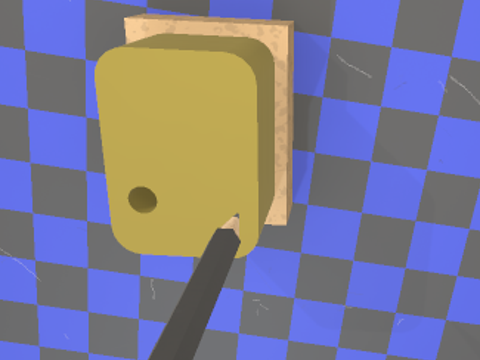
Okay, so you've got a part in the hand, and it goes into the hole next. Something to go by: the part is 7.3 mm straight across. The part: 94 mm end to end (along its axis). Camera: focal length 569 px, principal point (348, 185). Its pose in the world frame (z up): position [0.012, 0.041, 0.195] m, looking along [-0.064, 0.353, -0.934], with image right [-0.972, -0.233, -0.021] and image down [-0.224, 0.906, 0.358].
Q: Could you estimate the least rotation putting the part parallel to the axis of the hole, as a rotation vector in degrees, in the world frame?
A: [1, 1, 0]

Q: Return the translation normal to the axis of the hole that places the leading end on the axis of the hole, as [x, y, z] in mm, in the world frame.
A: [28.0, 8.0, 0.0]

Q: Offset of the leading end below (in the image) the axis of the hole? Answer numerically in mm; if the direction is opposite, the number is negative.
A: -1.2

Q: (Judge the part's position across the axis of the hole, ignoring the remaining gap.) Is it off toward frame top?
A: Yes

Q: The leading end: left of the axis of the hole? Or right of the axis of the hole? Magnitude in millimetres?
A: 29.1 mm right

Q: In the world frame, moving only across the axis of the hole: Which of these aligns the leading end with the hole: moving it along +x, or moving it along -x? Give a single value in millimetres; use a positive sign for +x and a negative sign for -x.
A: 28.0

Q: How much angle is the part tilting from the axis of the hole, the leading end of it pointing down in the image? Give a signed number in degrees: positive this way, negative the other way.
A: -1

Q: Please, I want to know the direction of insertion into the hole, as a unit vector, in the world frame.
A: [0.00, 0.00, -1.00]

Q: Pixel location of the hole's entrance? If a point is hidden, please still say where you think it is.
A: (142, 200)

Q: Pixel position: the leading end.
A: (237, 214)

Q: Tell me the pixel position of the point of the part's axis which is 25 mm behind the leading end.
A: (215, 262)

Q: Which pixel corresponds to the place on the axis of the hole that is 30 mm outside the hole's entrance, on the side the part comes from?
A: (95, 249)

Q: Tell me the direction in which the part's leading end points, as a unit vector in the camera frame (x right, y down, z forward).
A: [0.01, -0.37, 0.93]

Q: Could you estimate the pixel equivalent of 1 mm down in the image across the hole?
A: 3.4

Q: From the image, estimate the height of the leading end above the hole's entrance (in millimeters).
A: 12.1

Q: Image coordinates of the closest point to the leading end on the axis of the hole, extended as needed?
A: (125, 217)

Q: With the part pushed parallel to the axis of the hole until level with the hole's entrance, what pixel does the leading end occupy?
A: (246, 196)
